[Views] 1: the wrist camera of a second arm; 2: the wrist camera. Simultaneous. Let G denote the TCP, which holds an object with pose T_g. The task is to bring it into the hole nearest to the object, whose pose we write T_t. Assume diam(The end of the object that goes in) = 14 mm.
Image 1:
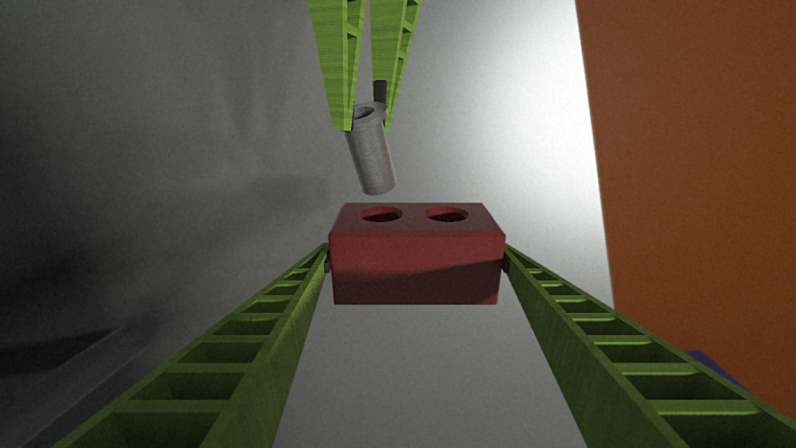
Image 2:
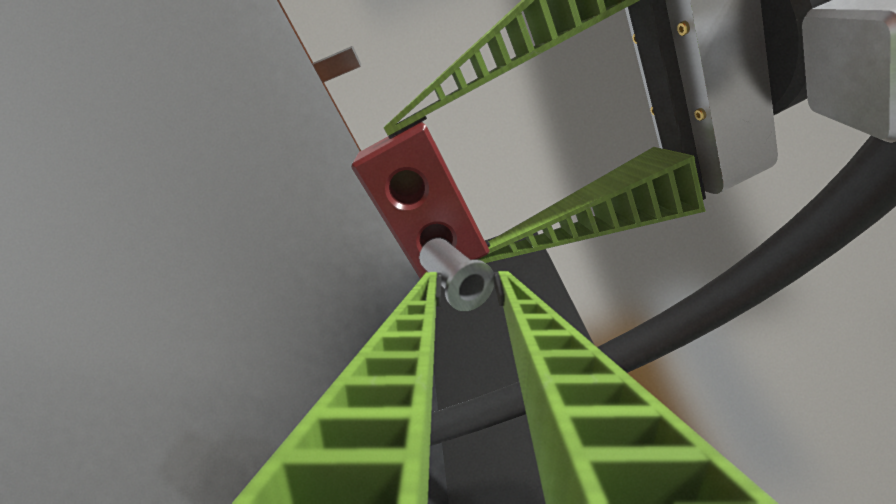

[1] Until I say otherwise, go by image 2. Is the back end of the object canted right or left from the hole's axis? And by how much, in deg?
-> Right, 18.9°

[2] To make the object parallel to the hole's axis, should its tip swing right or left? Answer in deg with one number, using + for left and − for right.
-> -18.9

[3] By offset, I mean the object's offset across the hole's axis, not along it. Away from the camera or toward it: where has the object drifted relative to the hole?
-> Away from it

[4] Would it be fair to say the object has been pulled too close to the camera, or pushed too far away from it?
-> pushed

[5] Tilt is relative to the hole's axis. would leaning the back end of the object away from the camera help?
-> no
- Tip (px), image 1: (378,184)
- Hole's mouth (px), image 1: (380,213)
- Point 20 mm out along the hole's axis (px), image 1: (379,163)
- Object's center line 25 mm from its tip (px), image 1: (362,124)
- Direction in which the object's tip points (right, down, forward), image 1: [0.19, 0.76, 0.62]
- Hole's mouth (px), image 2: (436,240)
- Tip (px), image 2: (435,254)
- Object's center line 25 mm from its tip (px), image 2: (465,281)
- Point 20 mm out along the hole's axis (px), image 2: (441,259)
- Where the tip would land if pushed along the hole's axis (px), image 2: (432,244)
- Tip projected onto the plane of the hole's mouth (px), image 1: (379,211)
